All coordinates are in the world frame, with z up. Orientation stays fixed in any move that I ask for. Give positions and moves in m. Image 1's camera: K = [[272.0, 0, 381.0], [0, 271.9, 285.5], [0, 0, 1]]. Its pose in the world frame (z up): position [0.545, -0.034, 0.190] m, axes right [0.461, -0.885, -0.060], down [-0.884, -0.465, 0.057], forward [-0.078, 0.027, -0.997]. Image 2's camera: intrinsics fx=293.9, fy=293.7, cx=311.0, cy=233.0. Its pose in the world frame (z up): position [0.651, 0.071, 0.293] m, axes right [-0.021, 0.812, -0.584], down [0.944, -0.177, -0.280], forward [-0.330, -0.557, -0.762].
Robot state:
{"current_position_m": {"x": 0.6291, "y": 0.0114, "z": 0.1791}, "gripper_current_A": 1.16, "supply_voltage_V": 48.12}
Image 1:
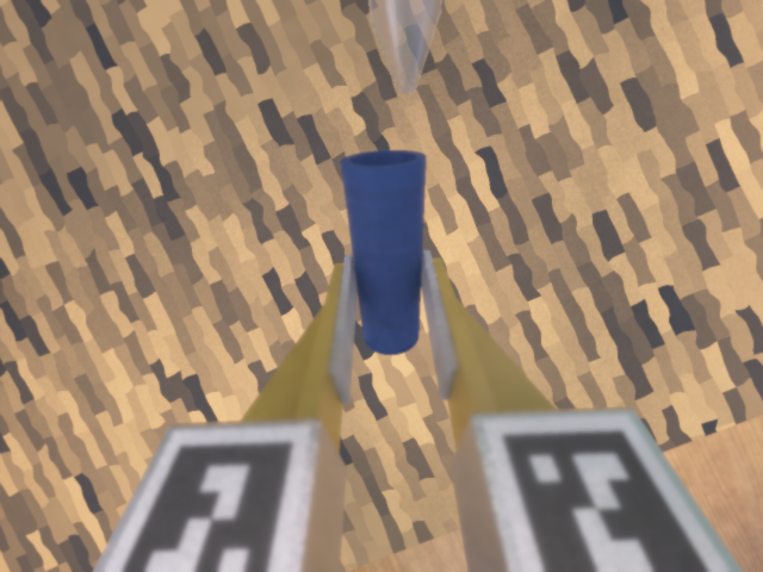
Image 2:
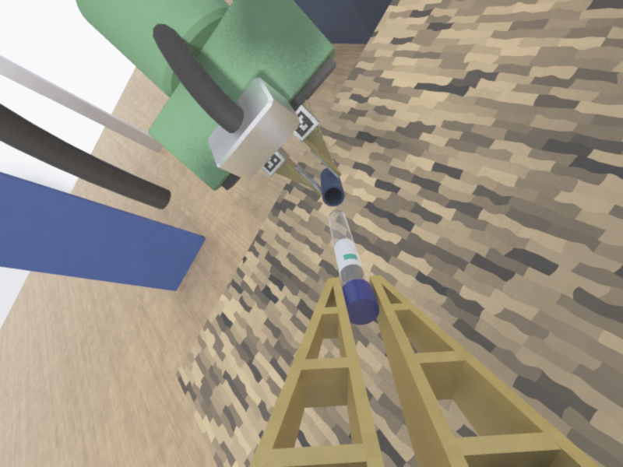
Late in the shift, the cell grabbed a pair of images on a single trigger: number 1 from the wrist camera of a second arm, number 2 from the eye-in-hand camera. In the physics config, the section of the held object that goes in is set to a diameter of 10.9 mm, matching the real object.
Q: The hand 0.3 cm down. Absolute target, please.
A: {"x": 0.6291, "y": 0.0114, "z": 0.1761}
